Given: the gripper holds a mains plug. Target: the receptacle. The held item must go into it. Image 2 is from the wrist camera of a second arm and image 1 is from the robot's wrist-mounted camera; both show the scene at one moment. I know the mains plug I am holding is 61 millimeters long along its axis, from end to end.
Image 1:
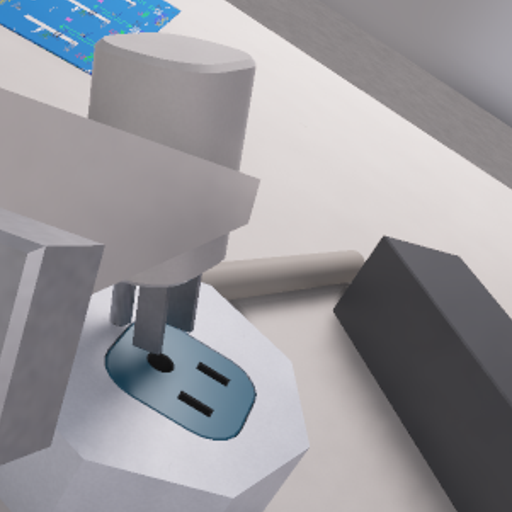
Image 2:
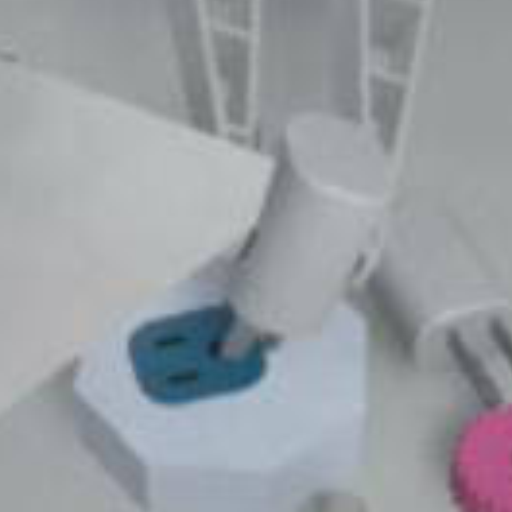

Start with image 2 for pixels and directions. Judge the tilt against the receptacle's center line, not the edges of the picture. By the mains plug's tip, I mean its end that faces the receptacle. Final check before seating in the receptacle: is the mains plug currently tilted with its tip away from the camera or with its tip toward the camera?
It is tilted with its tip 4° toward the camera.

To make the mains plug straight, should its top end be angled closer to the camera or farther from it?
It should be angled closer to the camera.

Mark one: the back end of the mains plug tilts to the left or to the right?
right

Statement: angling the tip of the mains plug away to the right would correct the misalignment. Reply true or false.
true

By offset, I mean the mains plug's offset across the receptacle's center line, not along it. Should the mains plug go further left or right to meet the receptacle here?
left

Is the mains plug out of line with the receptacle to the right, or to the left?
right

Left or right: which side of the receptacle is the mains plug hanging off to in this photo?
right

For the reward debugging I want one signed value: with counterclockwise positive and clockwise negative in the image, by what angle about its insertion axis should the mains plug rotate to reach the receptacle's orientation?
13°

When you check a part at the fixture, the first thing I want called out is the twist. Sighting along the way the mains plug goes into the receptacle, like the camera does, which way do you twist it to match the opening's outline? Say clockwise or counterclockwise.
counterclockwise

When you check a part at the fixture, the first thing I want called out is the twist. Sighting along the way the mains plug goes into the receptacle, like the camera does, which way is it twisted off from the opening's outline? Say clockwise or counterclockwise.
clockwise

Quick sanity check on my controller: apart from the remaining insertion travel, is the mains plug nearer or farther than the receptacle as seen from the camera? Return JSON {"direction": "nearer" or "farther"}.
{"direction": "farther"}
